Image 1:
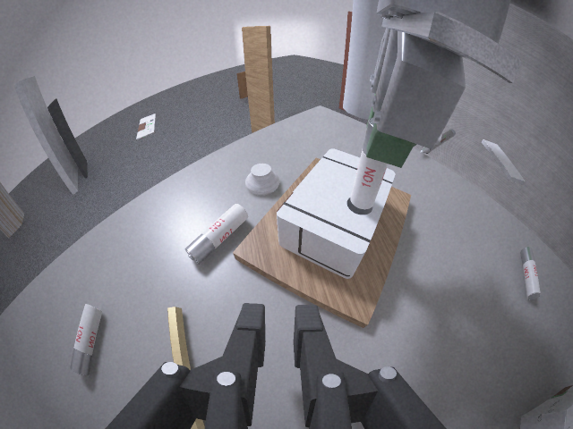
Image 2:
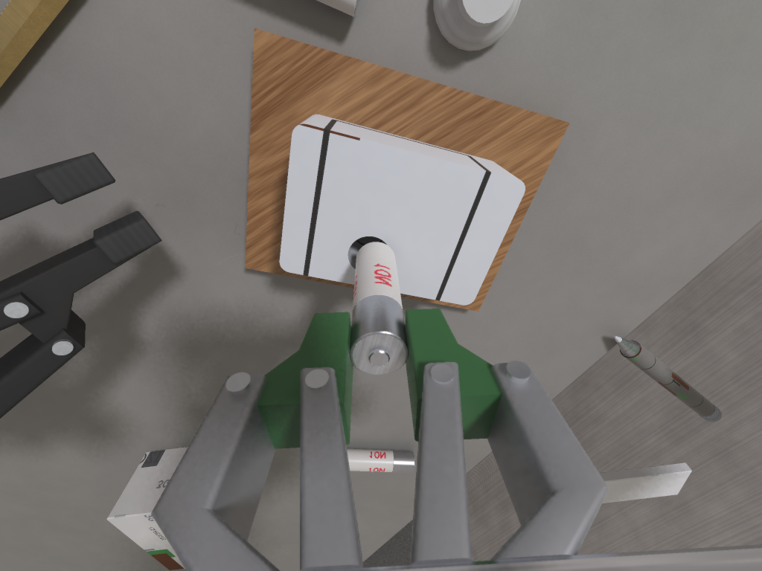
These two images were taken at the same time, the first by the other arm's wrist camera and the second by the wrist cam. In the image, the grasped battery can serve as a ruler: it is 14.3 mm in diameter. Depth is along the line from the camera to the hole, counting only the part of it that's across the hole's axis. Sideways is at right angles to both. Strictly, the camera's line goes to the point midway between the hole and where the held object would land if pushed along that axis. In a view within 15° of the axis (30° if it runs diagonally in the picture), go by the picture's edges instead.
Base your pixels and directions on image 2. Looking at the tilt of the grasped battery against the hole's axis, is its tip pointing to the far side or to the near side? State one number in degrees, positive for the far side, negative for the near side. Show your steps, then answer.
Tip at x=375, y=259
50 mm back along its center line: x=379, y=355
If it were straight, that would be at x=379, y=355
The difference has a component of 0.0 px to the far side
At about 3.07 px/mm, that's 0.0 / 3.07 = 0.0 mm
Its back end leans asin(0.0 / 50) = 0° that way
Answer: 0
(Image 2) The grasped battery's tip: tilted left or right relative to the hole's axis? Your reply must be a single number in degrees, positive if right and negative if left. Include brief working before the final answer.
Tip at x=375, y=259
50 mm back along its center line: x=379, y=355
If it were straight, that would be at x=379, y=355
The difference has a component of 0.0 px left
At about 4.16 px/mm, that's 0.0 / 4.16 = 0.0 mm
Its back end leans asin(0.0 / 50) = 0° that way
Answer: 0
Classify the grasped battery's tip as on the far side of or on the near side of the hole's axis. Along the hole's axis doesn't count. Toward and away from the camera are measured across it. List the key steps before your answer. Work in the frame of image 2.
Image 2: tip at x=375, y=259, hole at x=369, y=255
Image 1: tip at x=362, y=200, hole at x=360, y=204
Let g be the gap along the axis, d the offset away from image 2's camera, and s the offset to the right in image 2
s ≈ 2.3 mm
In image 2 it looks 1.2 mm out along the axis: 0.45 g + 0.89 d - 0.02 s = 1.2
In image 1 it looks 2.6 mm out along the axis: 0.71 g + 0.09 d + 0.69 s = 2.6
Solving: g = 1.3 mm, d = 0.7 mm
Answer: far side
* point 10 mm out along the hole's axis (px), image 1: x=363, y=192
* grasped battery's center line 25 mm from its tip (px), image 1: x=372, y=166
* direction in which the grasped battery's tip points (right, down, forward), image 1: [0.01, 0.65, 0.76]
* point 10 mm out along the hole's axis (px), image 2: x=369, y=269
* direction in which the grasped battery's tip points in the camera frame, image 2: [-0.04, -0.53, 0.85]
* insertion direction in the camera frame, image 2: [-0.04, -0.53, 0.85]
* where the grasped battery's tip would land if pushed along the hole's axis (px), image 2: x=375, y=257
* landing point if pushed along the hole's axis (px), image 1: x=361, y=202
